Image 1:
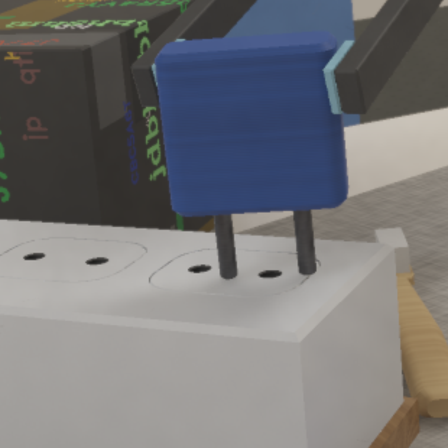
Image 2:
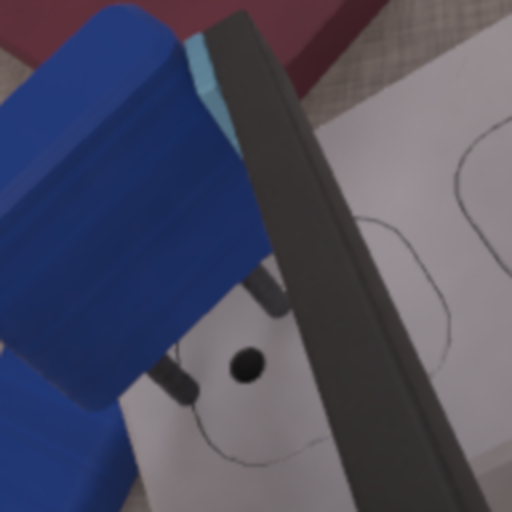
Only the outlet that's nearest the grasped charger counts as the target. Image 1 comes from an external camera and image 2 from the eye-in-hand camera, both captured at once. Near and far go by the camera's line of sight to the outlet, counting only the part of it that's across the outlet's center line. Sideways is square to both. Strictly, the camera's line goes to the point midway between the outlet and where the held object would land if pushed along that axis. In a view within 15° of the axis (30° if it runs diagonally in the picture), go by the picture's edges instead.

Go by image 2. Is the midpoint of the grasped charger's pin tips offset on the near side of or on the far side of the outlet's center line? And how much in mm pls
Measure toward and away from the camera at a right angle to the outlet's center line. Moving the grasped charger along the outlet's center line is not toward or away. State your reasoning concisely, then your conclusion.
Image 2: leading end at (234, 351), outlet at (303, 335)
Image 1: leading end at (268, 274), outlet at (234, 271)
Let g be the gap along the axis, d the offset away from image 2's camera, and s the offset to the right in image 2
s ≈ -9.1 mm
In image 2 it looks 4.6 mm out along the axis: 0.56 g + 0.83 d + 0.04 s = 4.6
In image 1 it looks -1.5 mm out along the axis: 0.94 g - 0.32 d + 0.06 s = -1.5
Solving: g = 0.8 mm, d = 5.4 mm
Answer: Far side, 5.4 mm

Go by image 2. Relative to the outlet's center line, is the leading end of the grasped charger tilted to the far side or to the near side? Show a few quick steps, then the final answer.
Leading end at (234, 351)
50 mm back along its center line: (53, 160)
If it were straight, that would be at (57, 171)
The difference has a component of 11.1 px to the far side
At about 5.3 px/mm, that's 11.1 / 5.3 = 2.1 mm
Its top leans asin(2.1 / 50) = 2° that way, so its leading end points to the near side
Answer: Near side

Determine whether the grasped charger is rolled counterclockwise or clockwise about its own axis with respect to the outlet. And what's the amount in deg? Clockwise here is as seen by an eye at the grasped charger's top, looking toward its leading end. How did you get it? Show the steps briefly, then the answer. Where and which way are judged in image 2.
Across its leading end, its midline runs from (179, 404) to (290, 298)
Matched to the outlet, that would run from (169, 386) to (301, 314)
So it's rolled about 18° counterclockwise
Answer: Counterclockwise, 18°

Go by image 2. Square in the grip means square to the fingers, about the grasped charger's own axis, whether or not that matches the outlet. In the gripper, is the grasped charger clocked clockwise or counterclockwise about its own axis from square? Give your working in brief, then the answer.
Across its leading end, its midline runs from (179, 404) to (290, 298)
Square in the fingers, that would run from (168, 384) to (303, 316)
So it's rolled about 21° counterclockwise
Answer: Counterclockwise
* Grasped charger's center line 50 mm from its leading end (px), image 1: (248, 72)
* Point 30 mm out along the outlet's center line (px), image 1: (224, 153)
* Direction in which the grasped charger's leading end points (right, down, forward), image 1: [0.10, 0.95, 0.29]
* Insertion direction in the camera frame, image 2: [0.55, 0.57, 0.61]
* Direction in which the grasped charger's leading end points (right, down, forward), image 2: [0.56, 0.60, 0.58]
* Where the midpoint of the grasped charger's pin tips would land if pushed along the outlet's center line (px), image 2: (237, 353)
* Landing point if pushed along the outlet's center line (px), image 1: (268, 278)
